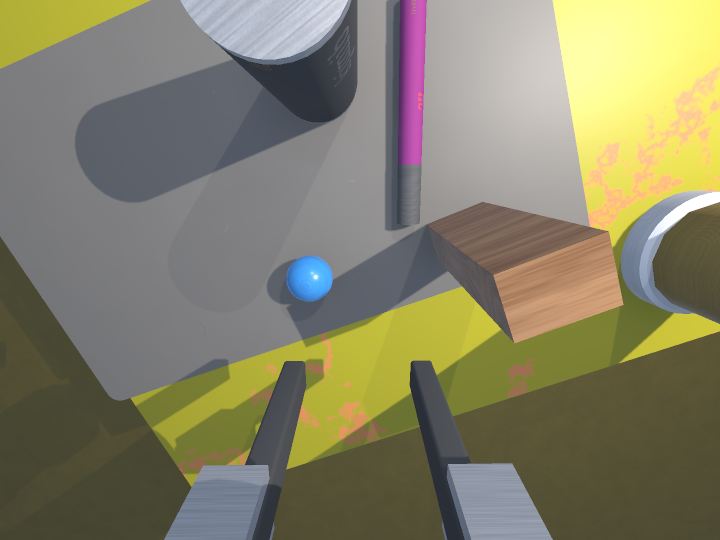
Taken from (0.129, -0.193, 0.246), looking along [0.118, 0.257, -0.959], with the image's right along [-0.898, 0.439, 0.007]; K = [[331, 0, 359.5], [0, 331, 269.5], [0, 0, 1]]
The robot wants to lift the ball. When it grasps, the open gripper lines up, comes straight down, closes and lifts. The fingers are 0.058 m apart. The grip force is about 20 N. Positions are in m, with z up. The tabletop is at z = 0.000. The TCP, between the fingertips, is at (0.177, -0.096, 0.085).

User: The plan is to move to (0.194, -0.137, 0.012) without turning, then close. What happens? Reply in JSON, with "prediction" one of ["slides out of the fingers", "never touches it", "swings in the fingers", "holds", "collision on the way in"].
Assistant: {"prediction": "holds"}
